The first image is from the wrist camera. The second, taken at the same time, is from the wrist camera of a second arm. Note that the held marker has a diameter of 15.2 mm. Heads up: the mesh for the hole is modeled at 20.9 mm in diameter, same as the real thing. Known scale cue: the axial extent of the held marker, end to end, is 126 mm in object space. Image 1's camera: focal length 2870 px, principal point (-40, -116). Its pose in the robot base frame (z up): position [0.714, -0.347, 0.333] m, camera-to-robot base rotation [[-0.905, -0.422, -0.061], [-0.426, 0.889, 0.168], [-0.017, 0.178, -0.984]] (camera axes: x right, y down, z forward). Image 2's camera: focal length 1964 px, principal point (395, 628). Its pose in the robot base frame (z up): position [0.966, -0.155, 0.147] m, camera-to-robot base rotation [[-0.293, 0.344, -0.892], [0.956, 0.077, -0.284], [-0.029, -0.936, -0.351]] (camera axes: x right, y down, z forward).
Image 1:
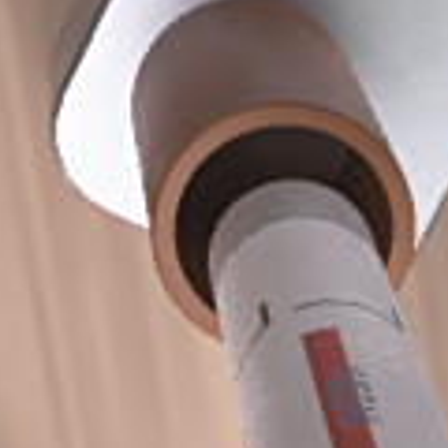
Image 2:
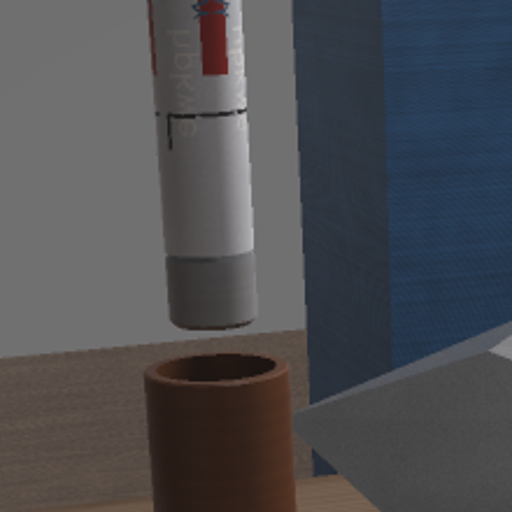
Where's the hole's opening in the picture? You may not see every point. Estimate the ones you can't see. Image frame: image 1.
(283, 231)

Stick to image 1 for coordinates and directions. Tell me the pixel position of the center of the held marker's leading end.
(290, 256)

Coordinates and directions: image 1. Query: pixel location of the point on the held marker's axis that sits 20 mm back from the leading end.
(312, 328)

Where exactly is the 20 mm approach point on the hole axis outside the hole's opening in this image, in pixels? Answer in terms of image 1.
(304, 298)

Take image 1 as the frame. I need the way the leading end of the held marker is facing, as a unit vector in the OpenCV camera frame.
[0.02, -0.18, 0.98]

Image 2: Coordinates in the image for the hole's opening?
(216, 367)

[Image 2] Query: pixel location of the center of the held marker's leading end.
(213, 322)

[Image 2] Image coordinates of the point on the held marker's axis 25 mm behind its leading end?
(204, 174)

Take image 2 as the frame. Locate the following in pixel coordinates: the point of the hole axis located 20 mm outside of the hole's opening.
(209, 251)

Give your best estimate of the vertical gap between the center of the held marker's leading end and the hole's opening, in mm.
7.8

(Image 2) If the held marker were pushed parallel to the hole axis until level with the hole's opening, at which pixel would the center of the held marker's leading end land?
(216, 367)

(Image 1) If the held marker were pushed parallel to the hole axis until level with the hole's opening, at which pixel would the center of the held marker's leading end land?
(282, 231)
